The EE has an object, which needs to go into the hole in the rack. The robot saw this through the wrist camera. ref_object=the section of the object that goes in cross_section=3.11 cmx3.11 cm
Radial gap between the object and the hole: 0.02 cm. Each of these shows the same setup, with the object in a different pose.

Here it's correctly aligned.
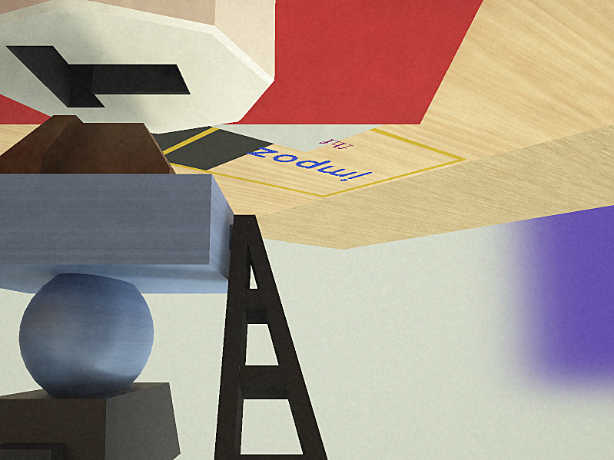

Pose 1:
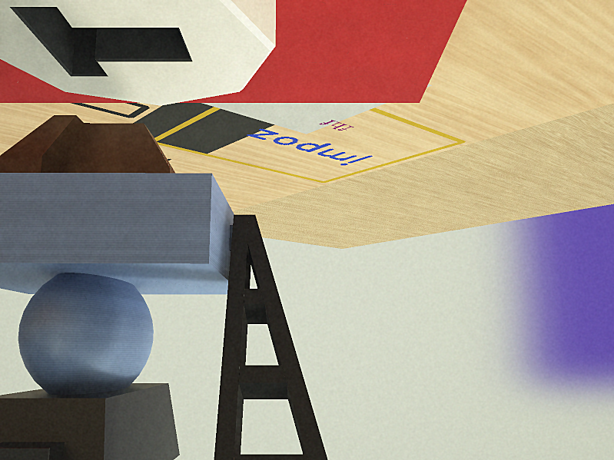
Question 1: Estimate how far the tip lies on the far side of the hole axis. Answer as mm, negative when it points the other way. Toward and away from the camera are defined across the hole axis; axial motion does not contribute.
0

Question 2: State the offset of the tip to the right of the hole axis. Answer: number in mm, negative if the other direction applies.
0

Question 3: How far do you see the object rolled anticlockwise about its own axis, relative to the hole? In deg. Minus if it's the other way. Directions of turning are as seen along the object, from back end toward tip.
0.0

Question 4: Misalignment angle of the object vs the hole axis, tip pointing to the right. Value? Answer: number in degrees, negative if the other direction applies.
0.3

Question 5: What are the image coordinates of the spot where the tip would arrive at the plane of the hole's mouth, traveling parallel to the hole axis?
[114, 45]

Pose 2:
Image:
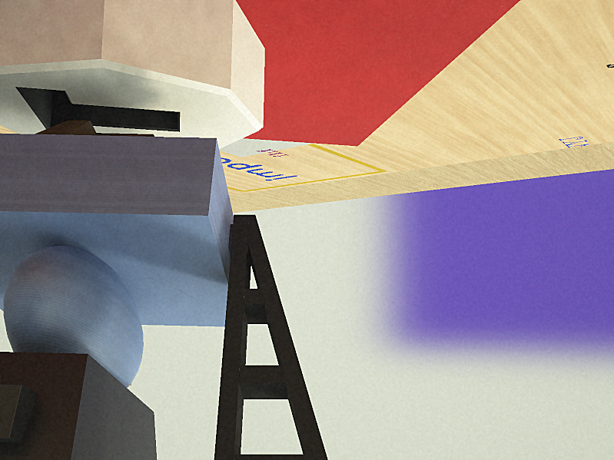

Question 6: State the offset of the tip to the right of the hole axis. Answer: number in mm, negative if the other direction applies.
3

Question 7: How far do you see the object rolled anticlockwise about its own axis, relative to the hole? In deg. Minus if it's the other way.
11.9

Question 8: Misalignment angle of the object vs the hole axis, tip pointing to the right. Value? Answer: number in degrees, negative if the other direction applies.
6.6

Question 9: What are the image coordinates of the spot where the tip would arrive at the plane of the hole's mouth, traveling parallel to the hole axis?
[120, 118]

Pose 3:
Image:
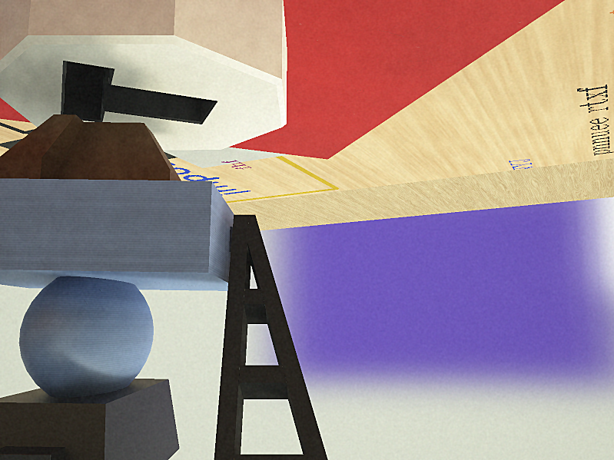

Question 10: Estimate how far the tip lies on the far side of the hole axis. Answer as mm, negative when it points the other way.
0

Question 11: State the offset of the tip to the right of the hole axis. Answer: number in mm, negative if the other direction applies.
-6

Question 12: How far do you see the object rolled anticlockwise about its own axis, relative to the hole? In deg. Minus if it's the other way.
22.3

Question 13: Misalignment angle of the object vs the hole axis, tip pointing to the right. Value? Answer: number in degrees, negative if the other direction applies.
0.1

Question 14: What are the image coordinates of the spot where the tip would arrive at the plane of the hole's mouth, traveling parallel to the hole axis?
[111, 99]

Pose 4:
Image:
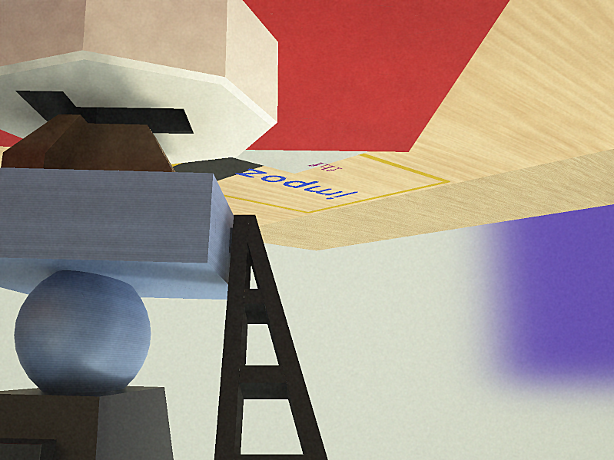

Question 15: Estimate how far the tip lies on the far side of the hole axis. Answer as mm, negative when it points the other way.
-3

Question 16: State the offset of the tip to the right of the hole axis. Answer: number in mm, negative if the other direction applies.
-1

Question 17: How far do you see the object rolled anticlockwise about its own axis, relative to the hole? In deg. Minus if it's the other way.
2.5

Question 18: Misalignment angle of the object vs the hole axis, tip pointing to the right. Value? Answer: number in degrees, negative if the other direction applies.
2.0

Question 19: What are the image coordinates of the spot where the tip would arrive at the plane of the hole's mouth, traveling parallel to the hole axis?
[113, 116]

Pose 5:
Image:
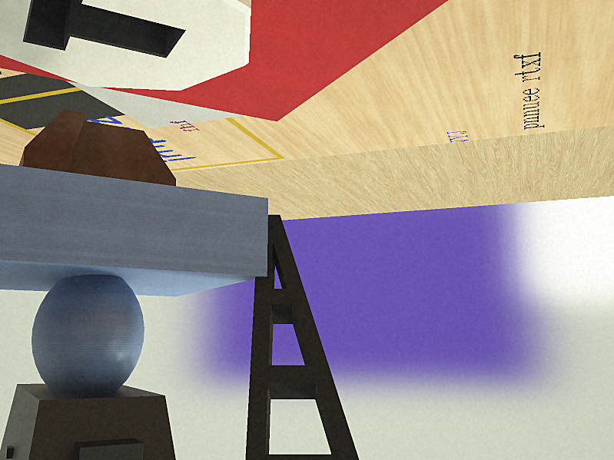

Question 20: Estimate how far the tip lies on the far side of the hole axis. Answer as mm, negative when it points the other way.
0

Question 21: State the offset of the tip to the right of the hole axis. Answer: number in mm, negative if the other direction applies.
0

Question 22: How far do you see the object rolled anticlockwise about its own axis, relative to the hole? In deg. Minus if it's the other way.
0.0

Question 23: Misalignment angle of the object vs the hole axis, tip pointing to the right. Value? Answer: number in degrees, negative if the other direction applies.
0.1

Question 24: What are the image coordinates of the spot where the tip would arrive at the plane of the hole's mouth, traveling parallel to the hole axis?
[106, 28]

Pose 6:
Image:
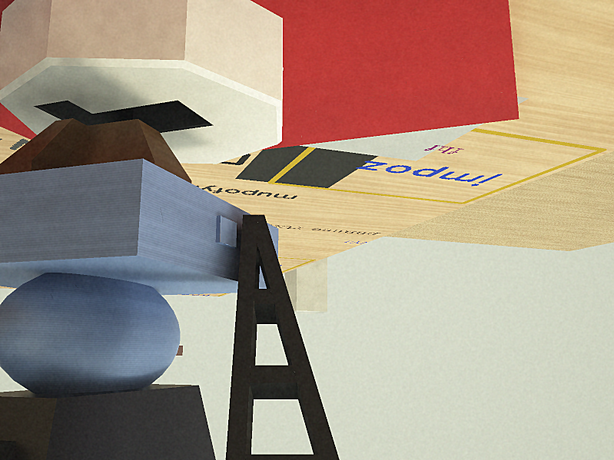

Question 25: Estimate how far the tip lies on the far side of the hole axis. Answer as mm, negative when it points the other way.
-9

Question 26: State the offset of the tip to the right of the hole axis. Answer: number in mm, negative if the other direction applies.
-5

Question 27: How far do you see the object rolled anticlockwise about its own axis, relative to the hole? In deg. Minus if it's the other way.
-1.5

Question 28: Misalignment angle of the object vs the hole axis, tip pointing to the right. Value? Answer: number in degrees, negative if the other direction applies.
0.0

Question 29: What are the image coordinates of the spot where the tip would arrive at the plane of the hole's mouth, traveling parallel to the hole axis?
[116, 105]

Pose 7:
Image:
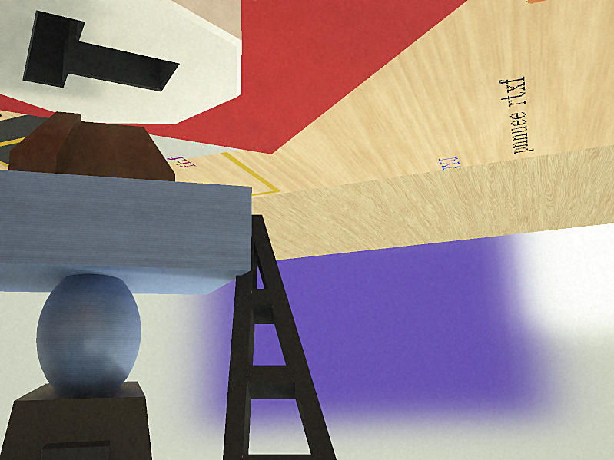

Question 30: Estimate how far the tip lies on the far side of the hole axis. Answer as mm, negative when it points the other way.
-6

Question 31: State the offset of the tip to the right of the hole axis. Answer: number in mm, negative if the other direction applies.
1

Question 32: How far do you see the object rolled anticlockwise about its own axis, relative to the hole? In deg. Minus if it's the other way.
11.8

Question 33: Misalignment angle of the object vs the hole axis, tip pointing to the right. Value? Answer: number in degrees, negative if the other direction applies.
0.2

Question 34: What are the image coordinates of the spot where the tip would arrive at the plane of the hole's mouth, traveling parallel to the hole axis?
[106, 51]
